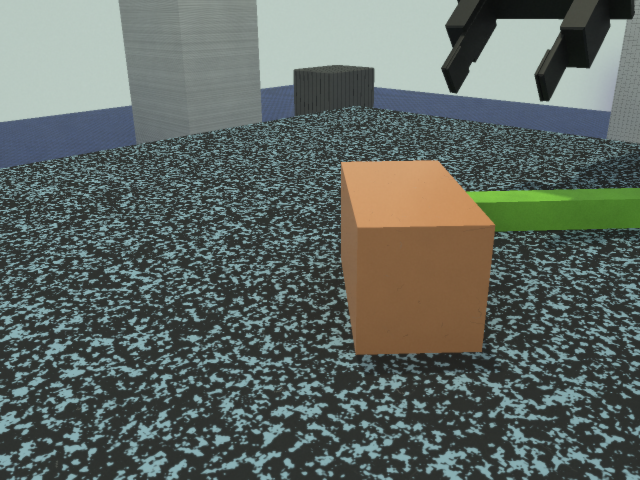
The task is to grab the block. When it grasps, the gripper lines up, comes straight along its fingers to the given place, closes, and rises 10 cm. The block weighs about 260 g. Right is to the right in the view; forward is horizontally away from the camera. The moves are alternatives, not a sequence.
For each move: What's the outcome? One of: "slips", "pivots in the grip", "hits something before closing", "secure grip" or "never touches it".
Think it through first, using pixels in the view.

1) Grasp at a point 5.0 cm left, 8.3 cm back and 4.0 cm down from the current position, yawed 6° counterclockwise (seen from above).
Open fingertips: (380, 184) and (481, 201)
Their height above the table: 4.8 cm
Way in: a finger hits the block at (400, 161).
Answer: hits something before closing

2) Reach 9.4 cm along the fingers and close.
Open fingertips: (381, 203) and (466, 223)
Their height above the table: 2.7 cm
Way in: clear.
The fingers overlap it by 2.1 cm from their tips.
They meet a corner or a slope.
That's too steep for friction to hold.
Answer: slips
